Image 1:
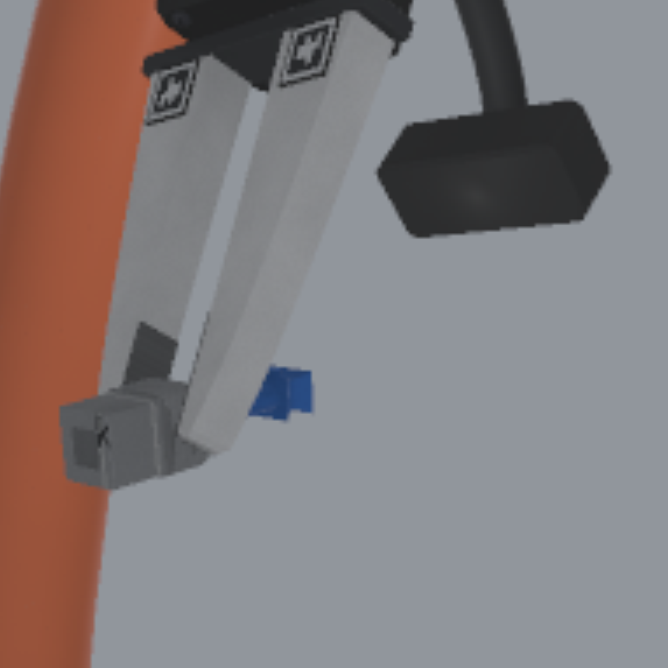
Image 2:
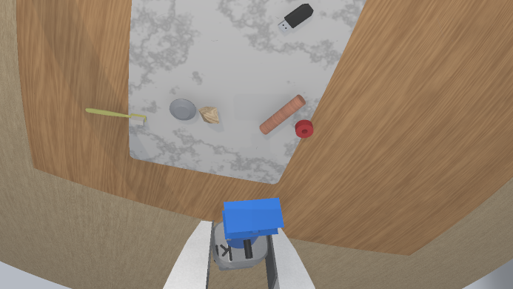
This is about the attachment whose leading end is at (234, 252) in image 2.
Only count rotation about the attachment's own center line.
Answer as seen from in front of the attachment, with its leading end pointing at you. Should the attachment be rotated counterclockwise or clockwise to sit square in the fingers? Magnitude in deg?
11° counterclockwise
